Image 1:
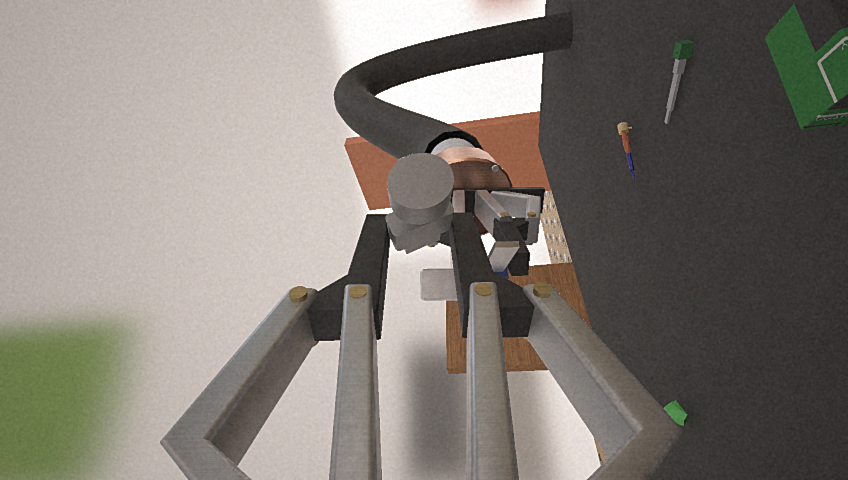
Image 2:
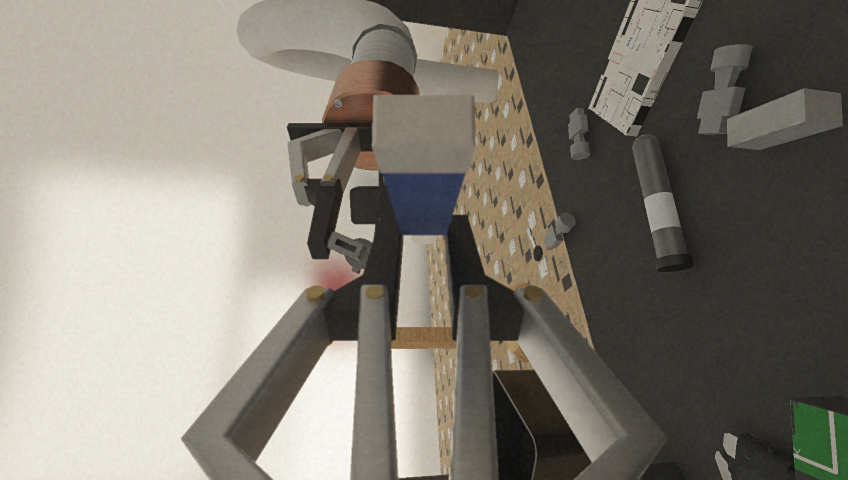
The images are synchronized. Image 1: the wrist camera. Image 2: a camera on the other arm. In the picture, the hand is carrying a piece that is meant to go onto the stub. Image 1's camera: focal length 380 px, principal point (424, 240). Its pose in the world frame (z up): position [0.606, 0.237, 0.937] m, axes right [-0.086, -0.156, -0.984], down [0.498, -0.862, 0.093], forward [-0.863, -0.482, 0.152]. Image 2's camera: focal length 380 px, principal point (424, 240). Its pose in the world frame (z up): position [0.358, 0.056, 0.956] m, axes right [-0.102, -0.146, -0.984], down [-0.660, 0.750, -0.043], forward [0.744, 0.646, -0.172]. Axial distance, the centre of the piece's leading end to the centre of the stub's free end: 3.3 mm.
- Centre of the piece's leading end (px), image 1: (419, 239)
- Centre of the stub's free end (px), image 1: (507, 244)
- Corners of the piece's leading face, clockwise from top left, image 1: (398, 238), (432, 223), (440, 240), (406, 254)
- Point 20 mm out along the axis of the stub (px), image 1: (519, 223)
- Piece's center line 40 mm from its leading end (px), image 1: (420, 192)
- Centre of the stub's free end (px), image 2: (424, 241)
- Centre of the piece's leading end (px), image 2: (345, 245)
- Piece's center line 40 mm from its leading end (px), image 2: (362, 254)
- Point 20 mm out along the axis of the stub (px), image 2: (424, 248)
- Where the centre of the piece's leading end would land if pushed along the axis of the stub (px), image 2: (344, 244)
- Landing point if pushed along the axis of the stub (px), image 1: (419, 242)
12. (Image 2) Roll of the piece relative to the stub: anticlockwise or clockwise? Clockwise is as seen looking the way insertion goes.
Anticlockwise
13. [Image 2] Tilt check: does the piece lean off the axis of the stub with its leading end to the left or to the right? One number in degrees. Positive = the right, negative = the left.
-1
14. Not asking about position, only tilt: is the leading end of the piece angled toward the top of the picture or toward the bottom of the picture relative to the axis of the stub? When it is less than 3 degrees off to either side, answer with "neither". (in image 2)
neither
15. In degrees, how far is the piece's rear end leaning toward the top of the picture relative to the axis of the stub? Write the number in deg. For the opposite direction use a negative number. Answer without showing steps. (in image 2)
2
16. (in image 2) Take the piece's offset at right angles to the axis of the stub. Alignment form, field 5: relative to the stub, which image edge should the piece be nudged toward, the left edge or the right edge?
Right edge
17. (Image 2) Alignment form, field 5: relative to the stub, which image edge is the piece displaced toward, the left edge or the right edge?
Left edge
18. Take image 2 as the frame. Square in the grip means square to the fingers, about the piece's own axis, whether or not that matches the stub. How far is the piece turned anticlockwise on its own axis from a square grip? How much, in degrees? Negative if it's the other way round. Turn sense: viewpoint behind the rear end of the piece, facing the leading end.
24
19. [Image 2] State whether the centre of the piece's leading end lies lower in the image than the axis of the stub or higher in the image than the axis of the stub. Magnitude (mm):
Lower, 1.5 mm
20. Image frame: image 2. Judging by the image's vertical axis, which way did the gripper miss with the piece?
Down
